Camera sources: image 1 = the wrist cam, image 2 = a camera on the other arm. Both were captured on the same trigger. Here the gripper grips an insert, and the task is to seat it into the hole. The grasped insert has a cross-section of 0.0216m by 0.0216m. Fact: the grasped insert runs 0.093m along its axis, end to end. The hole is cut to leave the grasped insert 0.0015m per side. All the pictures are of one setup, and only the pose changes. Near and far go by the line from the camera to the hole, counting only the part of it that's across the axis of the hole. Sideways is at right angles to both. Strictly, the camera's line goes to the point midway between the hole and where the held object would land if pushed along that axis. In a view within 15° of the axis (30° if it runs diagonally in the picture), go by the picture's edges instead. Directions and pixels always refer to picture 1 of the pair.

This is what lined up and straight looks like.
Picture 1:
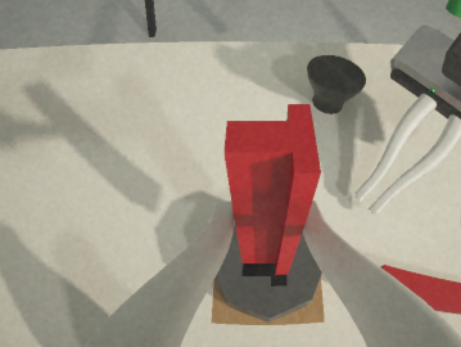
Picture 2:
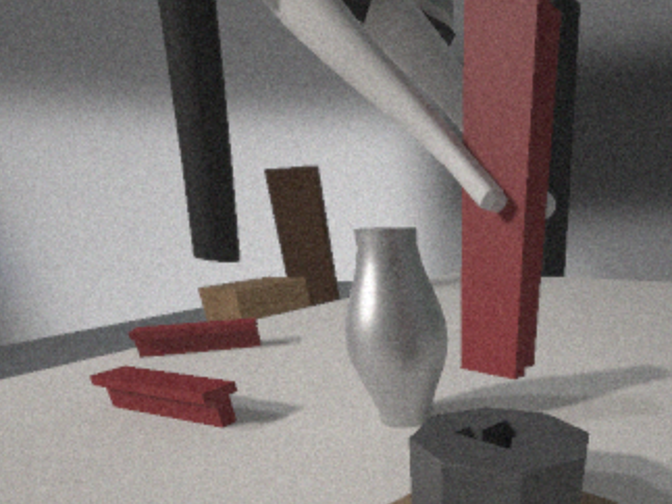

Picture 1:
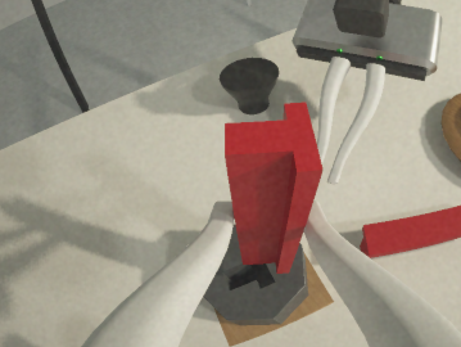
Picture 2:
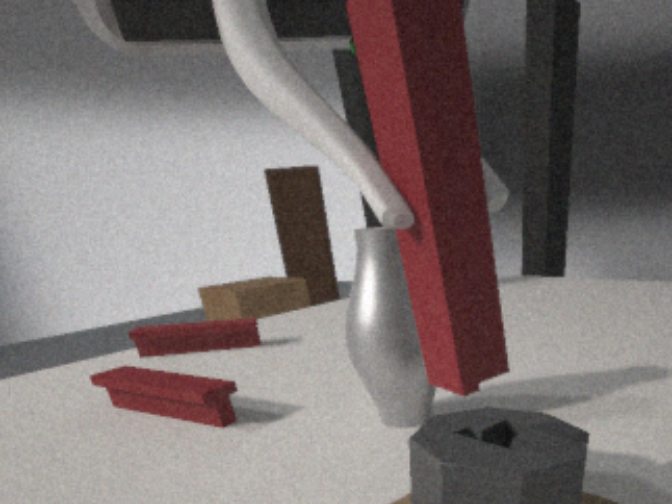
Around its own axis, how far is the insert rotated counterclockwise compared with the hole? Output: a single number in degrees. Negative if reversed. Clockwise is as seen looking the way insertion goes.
-19.2

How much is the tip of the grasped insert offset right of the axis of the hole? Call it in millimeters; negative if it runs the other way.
+14

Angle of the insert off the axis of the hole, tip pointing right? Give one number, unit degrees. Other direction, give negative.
-8.0

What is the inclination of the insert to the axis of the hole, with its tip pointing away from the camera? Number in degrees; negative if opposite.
+7.9
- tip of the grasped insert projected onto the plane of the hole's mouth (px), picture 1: (271, 266)

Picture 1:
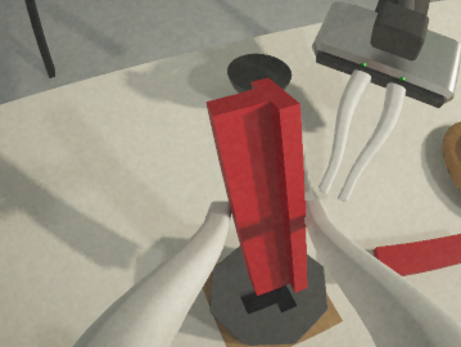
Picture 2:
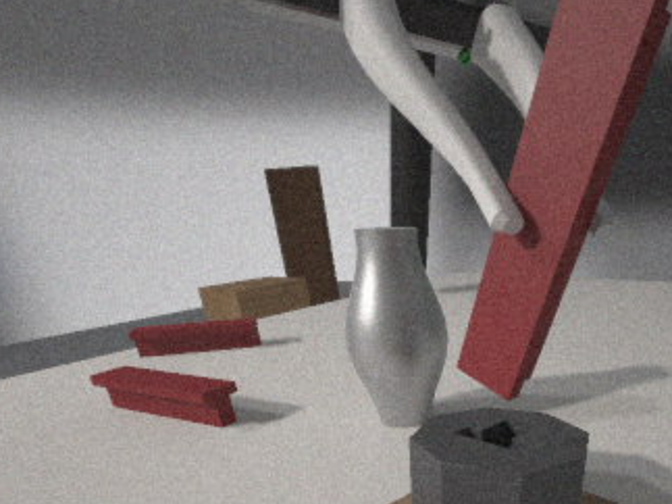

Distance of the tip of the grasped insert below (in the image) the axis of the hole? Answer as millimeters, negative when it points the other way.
-4

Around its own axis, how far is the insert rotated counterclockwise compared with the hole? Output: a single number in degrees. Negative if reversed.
-1.4

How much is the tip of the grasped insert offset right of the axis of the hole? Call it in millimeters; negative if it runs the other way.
+4

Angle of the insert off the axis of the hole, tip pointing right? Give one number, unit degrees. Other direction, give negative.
+6.6

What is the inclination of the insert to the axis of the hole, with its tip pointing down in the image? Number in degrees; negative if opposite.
+17.8
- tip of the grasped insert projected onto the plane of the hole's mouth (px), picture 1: (273, 287)
